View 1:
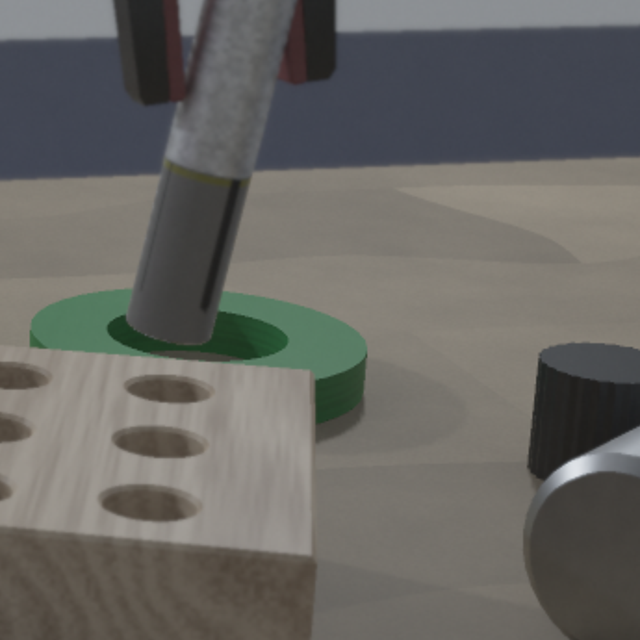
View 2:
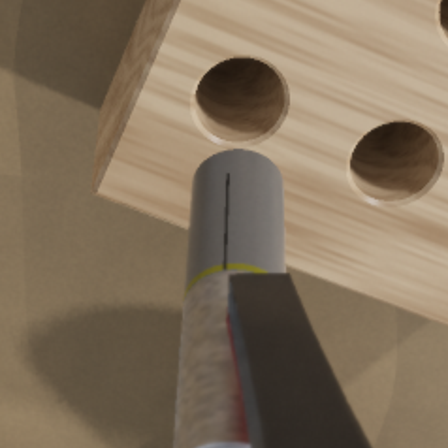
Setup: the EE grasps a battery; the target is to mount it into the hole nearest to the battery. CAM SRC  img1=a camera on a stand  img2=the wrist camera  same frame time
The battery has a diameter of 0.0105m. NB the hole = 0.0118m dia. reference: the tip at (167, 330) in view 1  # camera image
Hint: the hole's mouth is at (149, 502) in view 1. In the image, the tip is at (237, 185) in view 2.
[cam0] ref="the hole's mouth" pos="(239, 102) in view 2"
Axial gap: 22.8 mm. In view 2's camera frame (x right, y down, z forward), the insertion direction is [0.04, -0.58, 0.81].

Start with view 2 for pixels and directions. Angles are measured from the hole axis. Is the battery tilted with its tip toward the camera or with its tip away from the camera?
It's tilted 8.6° with its tip toward the camera.

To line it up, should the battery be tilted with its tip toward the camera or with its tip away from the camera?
Tilt it 8.6° with its tip away from the camera.

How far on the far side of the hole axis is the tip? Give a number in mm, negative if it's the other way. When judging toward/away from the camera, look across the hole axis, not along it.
0.1

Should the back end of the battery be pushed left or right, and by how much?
Right, 4.6°

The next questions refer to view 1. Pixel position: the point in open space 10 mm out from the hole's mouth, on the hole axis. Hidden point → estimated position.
(154, 426)

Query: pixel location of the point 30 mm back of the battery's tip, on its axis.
(226, 93)

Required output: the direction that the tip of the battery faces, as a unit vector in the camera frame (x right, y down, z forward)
[-0.19, 0.94, 0.28]

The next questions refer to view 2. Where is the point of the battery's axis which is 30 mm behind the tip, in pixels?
(233, 371)

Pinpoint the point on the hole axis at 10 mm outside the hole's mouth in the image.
(244, 134)

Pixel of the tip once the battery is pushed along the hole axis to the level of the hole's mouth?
(228, 104)

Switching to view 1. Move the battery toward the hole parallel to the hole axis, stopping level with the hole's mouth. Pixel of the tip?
(156, 506)
